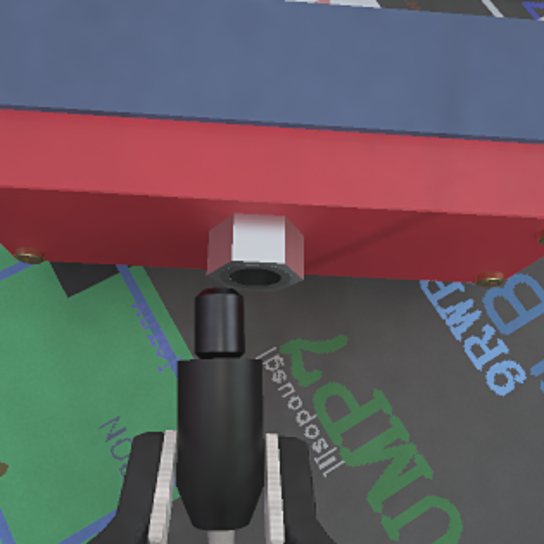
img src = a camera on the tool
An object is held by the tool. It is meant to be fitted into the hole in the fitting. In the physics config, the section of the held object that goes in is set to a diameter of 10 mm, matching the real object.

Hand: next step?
Swing the object's back end 3° to the left and 8° nearer to the camera, pivoting on its tip. Shift the object 7 mm to the right. Then slide it straight in.

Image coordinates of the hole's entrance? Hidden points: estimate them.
x=255, y=277

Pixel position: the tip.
x=219, y=290

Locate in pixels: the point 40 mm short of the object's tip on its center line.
x=220, y=498

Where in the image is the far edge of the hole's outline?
x=254, y=286

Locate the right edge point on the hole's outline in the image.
x=281, y=278

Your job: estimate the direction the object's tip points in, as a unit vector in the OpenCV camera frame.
[-0.02, -0.99, 0.15]

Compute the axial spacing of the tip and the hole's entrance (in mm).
3 mm

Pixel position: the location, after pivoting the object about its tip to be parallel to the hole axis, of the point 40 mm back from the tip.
x=208, y=503

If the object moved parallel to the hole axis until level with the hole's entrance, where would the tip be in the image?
x=220, y=275

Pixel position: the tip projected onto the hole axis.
x=254, y=292
